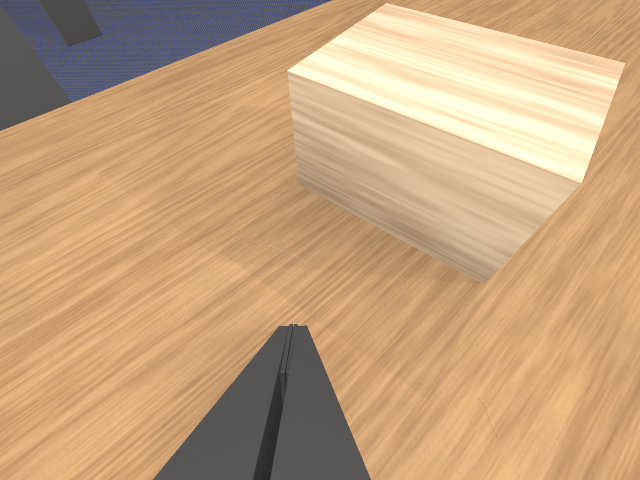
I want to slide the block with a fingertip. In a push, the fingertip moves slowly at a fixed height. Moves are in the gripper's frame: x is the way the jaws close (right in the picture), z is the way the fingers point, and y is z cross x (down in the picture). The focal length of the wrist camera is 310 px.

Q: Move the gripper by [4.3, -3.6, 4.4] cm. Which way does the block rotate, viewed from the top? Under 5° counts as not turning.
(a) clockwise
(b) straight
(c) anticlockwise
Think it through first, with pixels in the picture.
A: The push goes from [294, 337] to [401, 201].
In the picture, it goes mostly up.
The center of mass is at [432, 135]. Projected to the push's height, it's at [418, 176].
The push's line passes through the center of mass.
Pushing up, through the center of mass, slides it with almost no turn.
Answer: b
